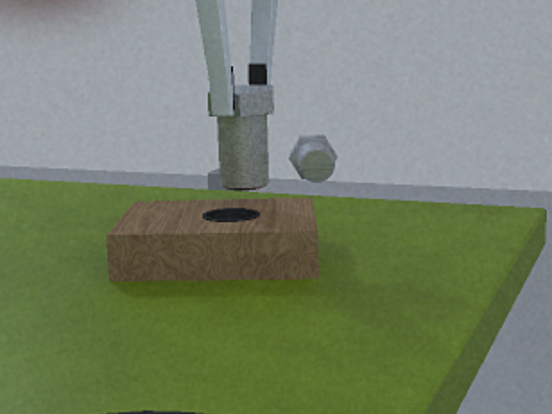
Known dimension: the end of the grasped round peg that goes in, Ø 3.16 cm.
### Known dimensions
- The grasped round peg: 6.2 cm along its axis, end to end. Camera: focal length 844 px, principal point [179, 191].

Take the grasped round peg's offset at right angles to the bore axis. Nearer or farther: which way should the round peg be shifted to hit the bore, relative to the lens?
Nearer
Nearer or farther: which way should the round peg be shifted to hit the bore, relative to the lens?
Nearer
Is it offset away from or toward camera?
Away
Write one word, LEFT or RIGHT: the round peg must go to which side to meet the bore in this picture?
LEFT
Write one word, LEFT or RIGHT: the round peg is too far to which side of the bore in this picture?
RIGHT
